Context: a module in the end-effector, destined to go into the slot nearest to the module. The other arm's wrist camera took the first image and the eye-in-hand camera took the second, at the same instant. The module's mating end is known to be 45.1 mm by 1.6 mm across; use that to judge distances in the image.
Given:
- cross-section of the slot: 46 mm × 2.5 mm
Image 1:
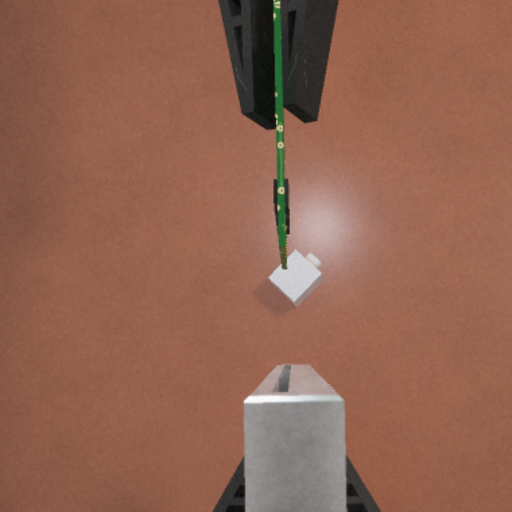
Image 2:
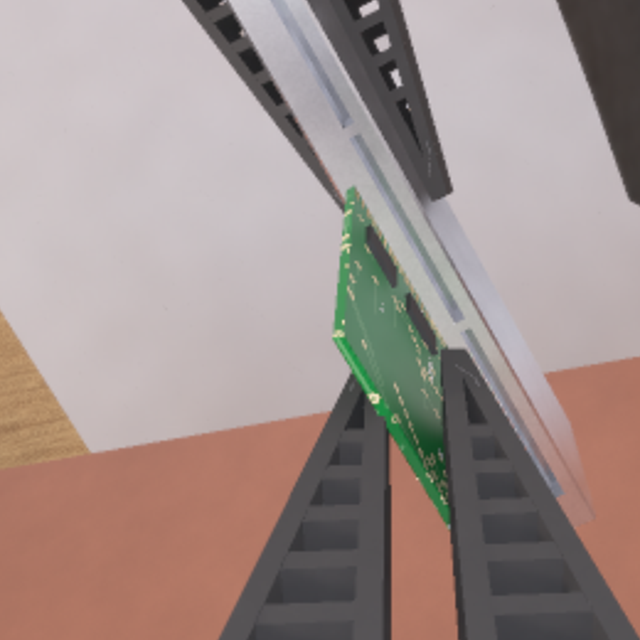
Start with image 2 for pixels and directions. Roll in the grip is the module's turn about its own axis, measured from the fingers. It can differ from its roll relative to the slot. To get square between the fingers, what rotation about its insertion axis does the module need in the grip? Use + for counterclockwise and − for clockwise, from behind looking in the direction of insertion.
-26°
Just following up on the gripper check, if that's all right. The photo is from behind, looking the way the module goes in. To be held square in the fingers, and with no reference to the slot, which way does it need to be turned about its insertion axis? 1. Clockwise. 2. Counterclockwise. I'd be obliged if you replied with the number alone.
1
